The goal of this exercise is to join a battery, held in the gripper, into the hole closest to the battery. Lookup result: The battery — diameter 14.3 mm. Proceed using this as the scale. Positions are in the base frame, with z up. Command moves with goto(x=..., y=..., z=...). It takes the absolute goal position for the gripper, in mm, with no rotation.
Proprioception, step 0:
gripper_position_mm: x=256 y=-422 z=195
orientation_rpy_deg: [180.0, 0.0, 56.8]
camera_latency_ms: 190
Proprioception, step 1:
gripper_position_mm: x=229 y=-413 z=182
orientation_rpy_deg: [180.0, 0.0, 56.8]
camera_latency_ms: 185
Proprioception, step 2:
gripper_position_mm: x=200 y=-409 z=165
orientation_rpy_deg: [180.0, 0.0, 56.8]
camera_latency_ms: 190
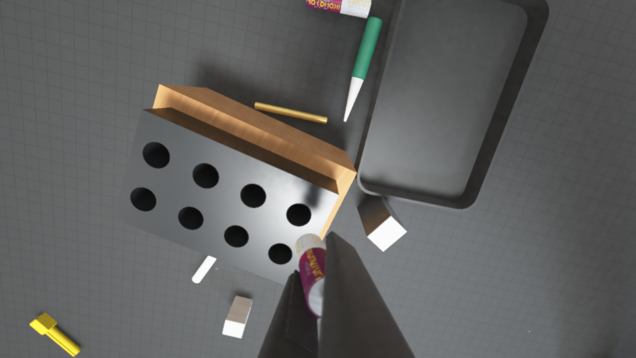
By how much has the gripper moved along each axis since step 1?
x=-29 y=4 z=-17
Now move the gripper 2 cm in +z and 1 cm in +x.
goto(x=210, y=-409, z=185)
